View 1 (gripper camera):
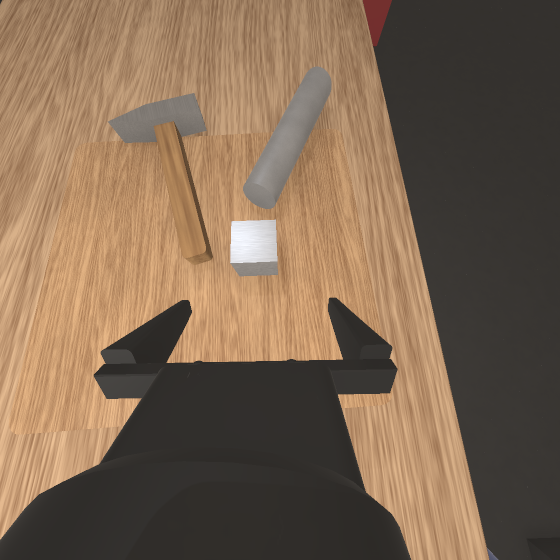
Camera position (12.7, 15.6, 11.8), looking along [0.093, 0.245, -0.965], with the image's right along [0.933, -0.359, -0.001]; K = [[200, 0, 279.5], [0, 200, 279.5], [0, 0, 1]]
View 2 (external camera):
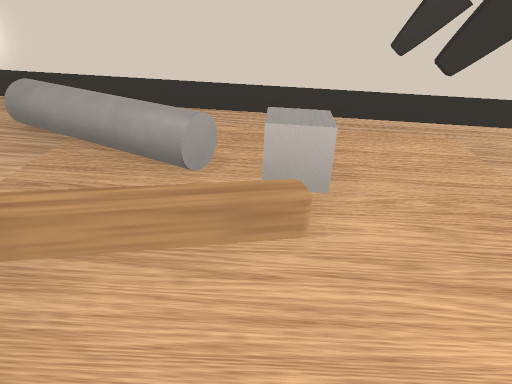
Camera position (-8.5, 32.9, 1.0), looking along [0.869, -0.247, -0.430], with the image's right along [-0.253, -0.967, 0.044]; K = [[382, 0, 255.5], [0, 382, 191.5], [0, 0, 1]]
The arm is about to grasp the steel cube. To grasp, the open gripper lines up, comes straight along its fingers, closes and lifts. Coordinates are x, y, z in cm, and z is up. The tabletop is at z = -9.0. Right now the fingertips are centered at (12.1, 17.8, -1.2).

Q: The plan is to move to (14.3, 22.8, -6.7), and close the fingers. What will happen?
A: It's held firmly, and lifts cleanly.
